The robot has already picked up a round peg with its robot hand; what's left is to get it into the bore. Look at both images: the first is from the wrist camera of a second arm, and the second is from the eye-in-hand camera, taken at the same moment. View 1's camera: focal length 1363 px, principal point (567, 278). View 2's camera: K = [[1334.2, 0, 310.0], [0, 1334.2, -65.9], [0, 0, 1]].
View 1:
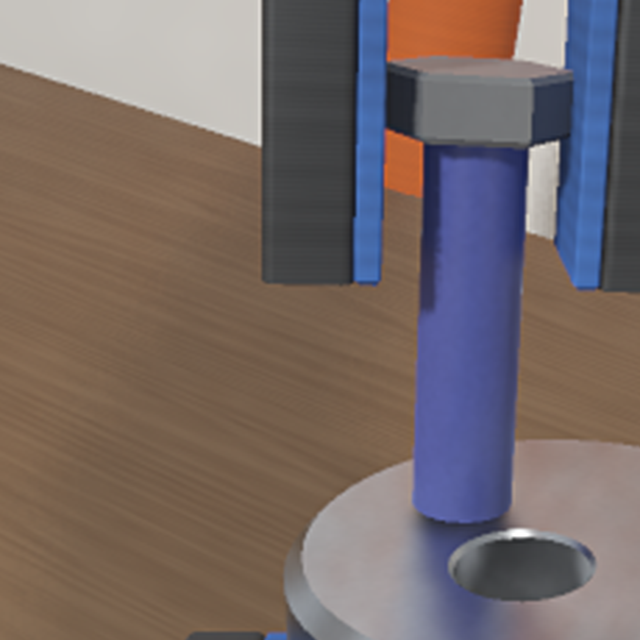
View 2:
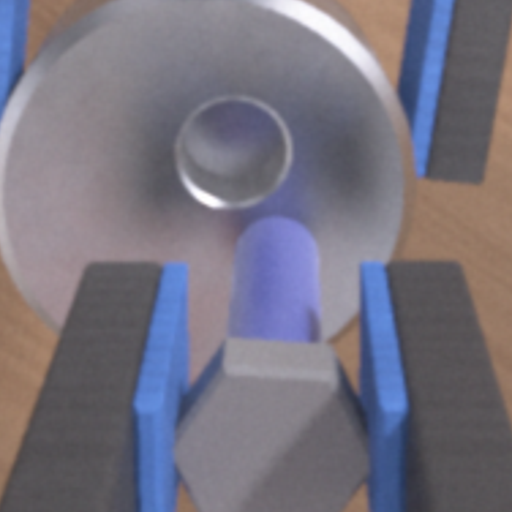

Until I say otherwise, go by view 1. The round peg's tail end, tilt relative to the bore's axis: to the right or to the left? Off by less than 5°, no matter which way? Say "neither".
neither
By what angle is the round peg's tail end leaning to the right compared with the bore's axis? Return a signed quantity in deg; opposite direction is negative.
3
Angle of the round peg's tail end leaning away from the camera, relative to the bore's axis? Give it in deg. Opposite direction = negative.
1
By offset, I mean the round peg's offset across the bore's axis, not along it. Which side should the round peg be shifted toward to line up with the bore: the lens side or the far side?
the lens side
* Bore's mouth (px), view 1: (522, 564)
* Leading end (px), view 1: (462, 501)
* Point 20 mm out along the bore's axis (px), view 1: (521, 305)
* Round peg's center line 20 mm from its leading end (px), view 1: (472, 260)
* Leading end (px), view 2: (276, 256)
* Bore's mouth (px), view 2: (233, 152)
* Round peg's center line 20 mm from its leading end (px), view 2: (273, 357)
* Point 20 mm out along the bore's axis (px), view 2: (237, 229)
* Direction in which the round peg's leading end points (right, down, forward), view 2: [-0.02, -0.17, 0.99]
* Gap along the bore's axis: 0.0004 m
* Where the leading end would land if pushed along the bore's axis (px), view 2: (276, 255)
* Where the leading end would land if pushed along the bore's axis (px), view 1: (462, 505)
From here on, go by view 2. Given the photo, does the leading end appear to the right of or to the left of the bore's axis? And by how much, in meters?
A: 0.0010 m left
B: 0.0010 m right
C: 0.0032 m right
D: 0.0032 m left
C
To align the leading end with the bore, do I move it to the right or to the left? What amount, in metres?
Left, 0.0032 m
